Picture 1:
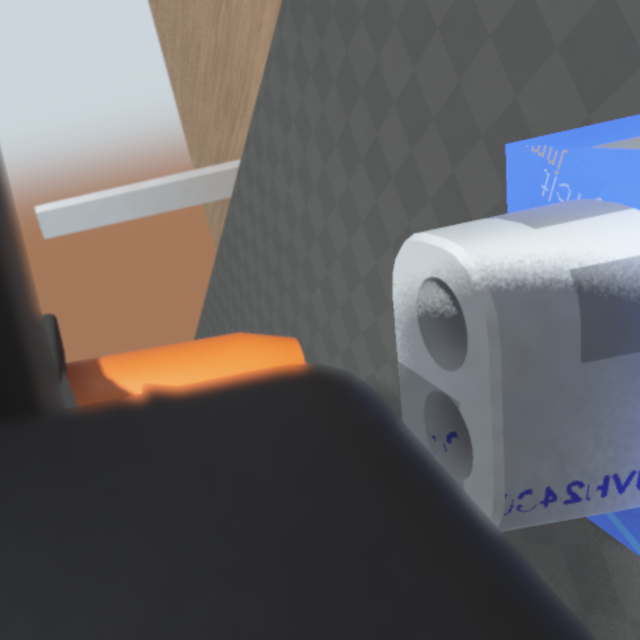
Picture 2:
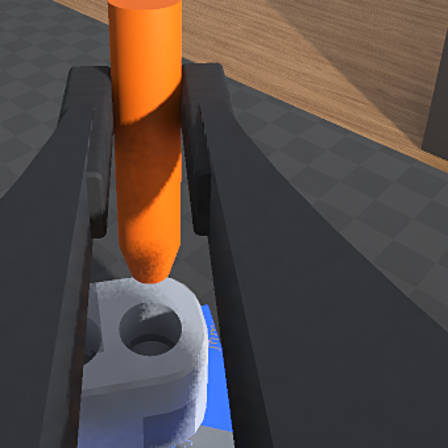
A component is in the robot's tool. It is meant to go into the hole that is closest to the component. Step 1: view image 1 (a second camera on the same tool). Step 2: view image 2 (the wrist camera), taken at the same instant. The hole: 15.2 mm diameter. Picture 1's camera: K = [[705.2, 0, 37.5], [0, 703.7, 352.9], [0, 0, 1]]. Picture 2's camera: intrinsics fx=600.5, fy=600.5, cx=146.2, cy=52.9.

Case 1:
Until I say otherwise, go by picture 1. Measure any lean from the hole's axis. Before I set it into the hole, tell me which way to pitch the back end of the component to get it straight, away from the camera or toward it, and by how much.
Toward the camera by 3°
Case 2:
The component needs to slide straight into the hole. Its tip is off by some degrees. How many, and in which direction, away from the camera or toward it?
3 degrees, toward the camera.
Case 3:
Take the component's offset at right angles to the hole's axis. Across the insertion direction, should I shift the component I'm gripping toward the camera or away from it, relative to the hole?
I should shift it away from the camera.
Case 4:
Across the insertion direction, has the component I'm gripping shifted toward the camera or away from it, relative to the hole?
It has shifted toward the camera.
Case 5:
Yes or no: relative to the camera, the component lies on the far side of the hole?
No
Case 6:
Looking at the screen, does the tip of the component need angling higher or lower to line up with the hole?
Higher
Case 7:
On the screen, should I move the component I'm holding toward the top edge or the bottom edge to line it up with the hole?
top
